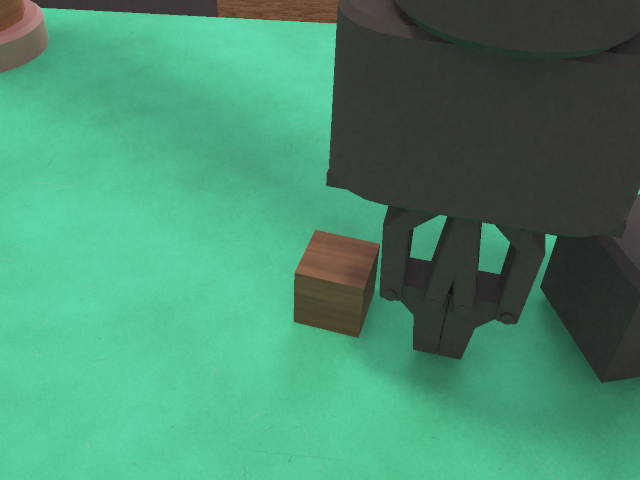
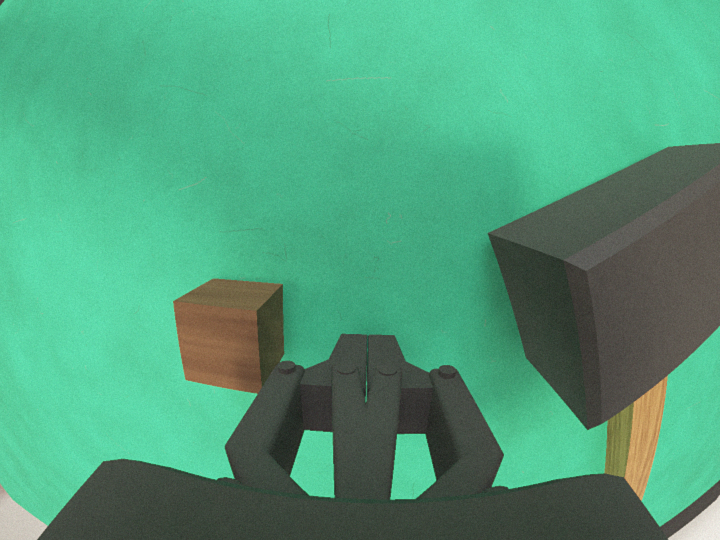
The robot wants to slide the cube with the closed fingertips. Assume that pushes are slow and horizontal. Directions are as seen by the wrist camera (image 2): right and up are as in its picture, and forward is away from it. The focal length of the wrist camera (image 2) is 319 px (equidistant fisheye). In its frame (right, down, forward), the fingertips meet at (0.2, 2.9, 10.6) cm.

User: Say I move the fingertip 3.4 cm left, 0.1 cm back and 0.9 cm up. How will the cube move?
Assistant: It slides along with almost no turn.
